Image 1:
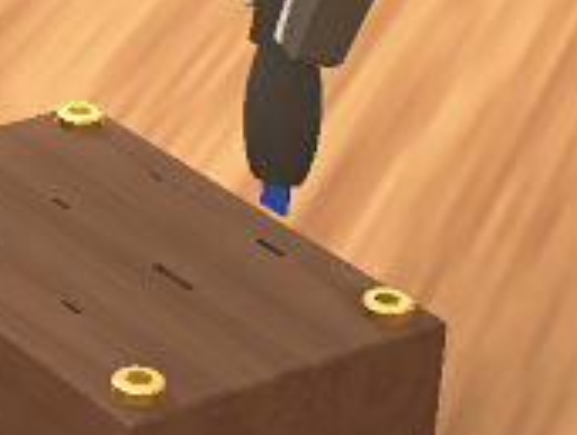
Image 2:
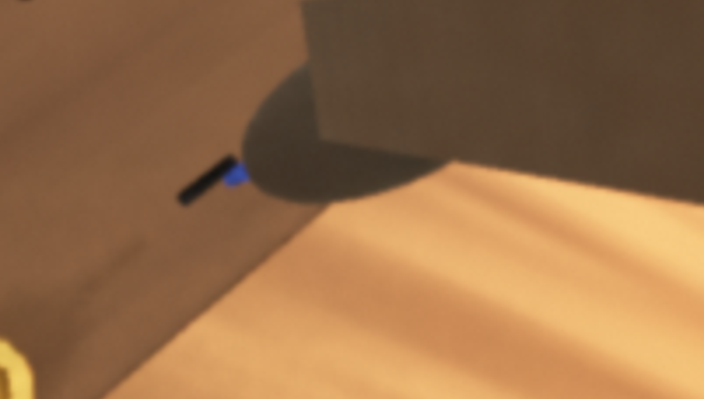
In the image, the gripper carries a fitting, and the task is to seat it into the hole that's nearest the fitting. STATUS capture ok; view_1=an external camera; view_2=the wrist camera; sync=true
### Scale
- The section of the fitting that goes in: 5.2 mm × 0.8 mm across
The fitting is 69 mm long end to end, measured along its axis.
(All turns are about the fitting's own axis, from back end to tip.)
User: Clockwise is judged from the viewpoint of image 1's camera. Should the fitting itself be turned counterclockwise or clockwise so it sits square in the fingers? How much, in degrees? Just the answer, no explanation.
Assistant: Clockwise, 21.8°
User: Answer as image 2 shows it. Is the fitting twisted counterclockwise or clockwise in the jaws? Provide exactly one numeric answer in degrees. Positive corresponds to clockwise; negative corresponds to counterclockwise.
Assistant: -21.8
